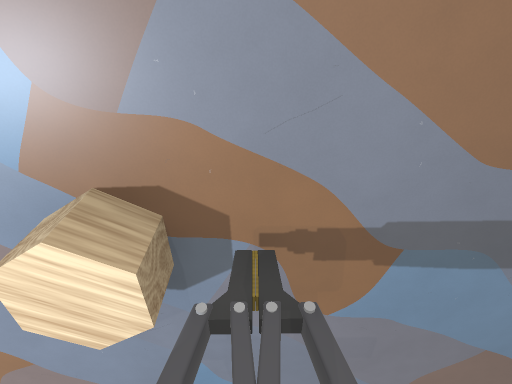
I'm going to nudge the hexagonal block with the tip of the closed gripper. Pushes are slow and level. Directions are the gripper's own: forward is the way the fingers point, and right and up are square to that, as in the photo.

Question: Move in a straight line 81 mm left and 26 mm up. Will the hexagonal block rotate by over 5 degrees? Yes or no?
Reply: Yes

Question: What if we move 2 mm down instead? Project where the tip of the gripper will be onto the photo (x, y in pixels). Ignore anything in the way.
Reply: (255, 260)
